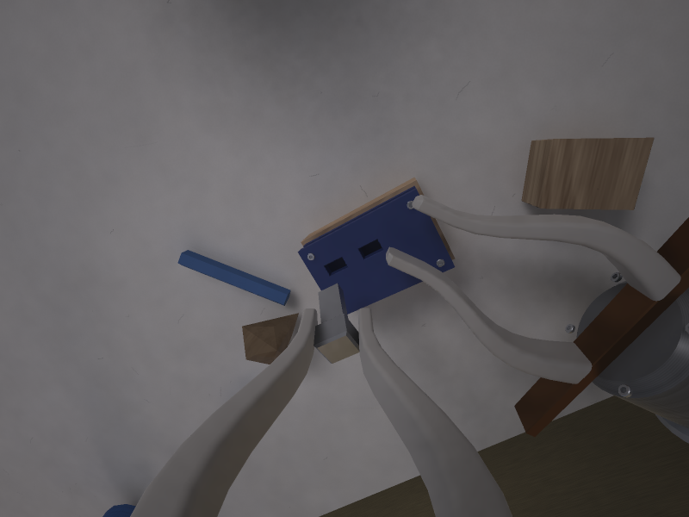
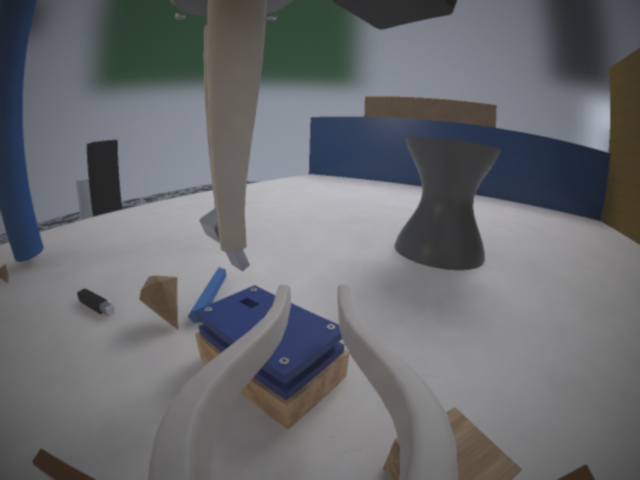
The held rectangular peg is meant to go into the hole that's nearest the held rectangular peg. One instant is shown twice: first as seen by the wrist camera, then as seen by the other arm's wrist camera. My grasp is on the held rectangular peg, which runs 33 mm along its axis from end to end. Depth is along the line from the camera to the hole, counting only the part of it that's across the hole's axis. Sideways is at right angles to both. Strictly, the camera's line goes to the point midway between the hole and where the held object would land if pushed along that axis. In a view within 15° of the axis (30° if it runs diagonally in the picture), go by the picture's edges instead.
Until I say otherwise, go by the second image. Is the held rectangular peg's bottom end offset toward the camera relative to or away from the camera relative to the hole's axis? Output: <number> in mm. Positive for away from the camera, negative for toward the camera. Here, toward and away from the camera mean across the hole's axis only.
-2.0
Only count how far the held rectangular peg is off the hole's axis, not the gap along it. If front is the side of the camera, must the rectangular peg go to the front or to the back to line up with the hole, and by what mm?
To the back, 2.0 mm.
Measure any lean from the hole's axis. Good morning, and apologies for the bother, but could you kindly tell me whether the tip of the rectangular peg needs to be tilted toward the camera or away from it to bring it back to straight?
Toward
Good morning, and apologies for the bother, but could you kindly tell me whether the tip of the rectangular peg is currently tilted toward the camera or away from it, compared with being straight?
Away
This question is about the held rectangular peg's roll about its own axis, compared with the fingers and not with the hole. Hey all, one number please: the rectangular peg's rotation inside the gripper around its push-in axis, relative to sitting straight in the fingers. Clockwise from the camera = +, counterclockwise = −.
-25°
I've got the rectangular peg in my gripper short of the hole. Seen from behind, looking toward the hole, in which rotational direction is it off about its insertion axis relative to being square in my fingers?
Counter-clockwise
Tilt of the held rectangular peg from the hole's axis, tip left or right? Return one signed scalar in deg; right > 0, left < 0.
17
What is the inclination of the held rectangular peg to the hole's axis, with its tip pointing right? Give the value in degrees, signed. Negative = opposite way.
17
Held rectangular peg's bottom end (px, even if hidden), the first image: (330, 290)
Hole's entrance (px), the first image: (335, 266)
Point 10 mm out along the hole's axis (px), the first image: (332, 273)
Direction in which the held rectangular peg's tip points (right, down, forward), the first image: [-0.13, -0.60, 0.79]
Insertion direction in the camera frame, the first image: [0.15, -0.32, 0.94]
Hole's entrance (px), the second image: (249, 302)
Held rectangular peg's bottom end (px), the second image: (240, 265)
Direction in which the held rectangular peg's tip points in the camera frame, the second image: [0.16, 0.75, 0.64]
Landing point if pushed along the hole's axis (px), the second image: (244, 304)
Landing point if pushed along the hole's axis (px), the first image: (338, 272)
